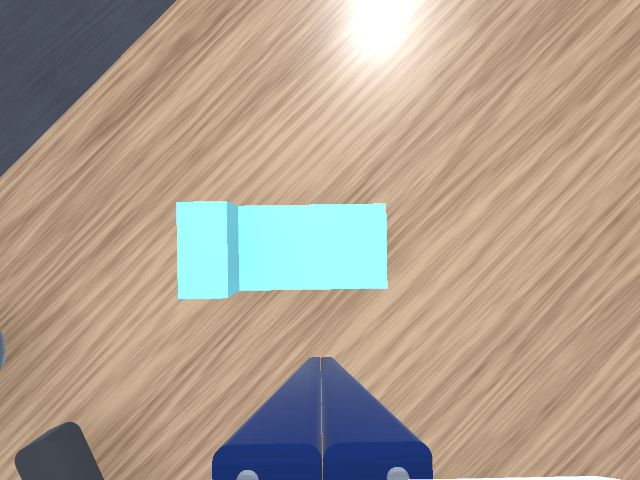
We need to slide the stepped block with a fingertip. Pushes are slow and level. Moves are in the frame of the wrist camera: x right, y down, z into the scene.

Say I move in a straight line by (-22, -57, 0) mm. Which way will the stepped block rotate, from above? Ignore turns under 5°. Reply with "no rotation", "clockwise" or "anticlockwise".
no rotation

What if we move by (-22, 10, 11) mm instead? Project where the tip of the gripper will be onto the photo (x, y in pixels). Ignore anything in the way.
(282, 371)
